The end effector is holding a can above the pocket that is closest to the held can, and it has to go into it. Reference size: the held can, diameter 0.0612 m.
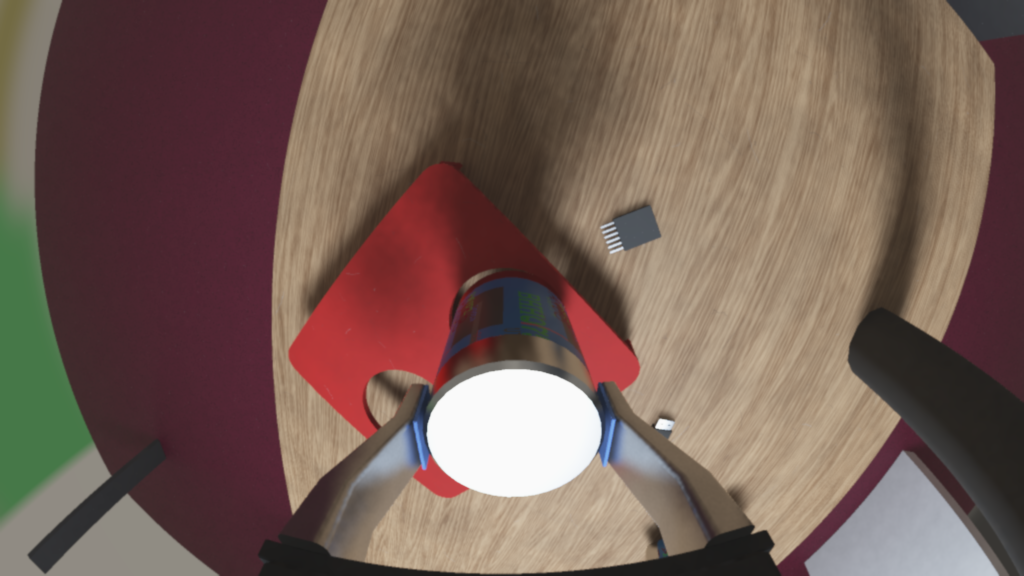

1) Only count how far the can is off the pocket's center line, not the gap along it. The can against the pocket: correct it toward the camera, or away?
away

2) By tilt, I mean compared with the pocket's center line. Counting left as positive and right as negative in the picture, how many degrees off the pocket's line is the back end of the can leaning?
-8°

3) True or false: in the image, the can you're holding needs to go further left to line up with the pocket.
True

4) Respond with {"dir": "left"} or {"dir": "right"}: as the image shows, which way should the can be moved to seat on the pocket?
{"dir": "left"}

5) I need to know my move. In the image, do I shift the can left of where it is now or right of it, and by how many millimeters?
Left of it, 1.4 mm
